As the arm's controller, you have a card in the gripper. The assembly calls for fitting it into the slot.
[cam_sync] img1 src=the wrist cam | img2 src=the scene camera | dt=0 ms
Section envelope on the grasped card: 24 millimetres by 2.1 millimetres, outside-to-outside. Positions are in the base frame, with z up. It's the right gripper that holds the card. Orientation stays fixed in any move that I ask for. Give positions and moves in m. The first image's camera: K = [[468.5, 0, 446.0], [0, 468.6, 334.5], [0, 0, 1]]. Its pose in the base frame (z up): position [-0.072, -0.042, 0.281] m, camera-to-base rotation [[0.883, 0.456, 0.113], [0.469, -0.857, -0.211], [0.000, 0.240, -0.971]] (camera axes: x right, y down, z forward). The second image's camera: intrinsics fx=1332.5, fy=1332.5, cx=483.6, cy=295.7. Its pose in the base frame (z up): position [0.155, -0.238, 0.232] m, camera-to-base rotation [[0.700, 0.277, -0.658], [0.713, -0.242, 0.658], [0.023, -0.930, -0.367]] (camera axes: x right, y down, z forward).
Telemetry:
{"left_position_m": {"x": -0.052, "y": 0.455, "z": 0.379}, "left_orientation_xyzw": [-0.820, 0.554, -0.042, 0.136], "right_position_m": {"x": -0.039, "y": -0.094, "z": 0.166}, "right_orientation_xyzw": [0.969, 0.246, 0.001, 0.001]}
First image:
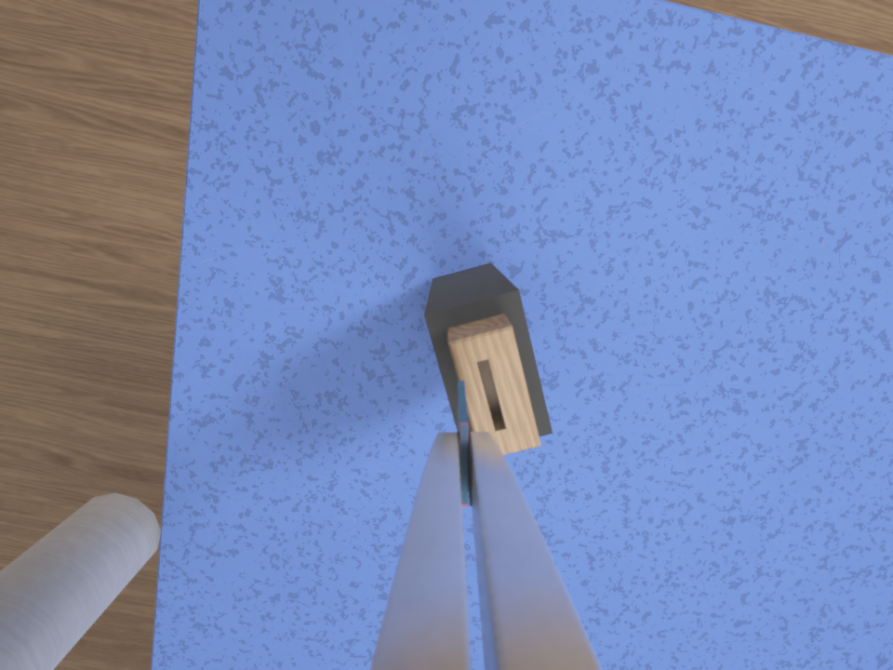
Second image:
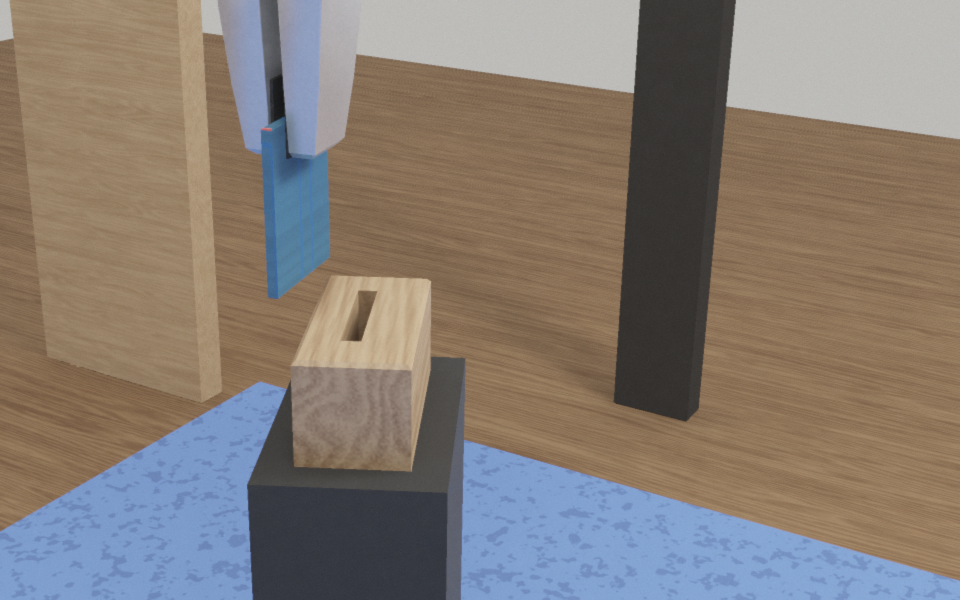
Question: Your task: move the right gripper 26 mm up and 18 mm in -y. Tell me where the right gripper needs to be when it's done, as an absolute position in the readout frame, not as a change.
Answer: {"x": -0.039, "y": -0.112, "z": 0.192}

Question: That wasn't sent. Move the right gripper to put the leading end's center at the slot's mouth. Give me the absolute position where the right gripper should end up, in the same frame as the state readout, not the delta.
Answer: {"x": -0.031, "y": -0.086, "z": 0.158}
